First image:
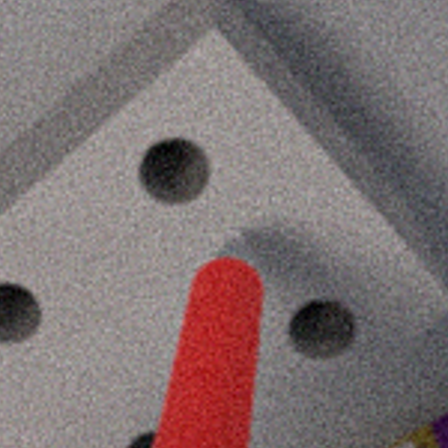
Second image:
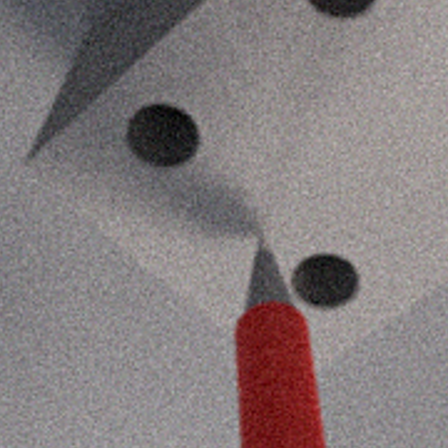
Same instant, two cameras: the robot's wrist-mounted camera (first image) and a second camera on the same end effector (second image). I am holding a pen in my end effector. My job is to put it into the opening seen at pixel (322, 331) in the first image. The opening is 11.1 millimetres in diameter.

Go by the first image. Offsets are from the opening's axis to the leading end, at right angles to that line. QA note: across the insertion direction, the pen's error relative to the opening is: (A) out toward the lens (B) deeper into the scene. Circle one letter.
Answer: A
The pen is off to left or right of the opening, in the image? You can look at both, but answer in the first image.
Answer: Left
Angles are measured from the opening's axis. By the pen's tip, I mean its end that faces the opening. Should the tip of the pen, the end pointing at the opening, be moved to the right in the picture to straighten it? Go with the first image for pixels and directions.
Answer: No
